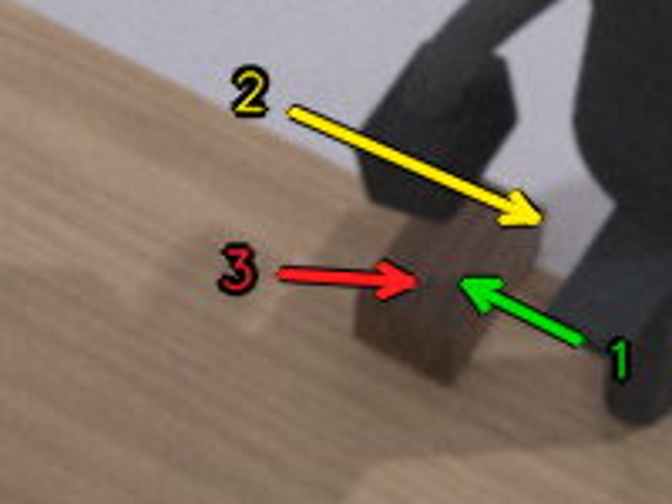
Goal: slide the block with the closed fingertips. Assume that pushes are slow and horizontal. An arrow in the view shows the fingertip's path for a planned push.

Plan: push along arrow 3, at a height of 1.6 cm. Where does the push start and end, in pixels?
From [283, 274] to [408, 282]

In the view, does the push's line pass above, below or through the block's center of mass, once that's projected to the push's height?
Below it

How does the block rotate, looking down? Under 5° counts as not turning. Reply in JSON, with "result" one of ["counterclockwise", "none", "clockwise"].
{"result": "counterclockwise"}
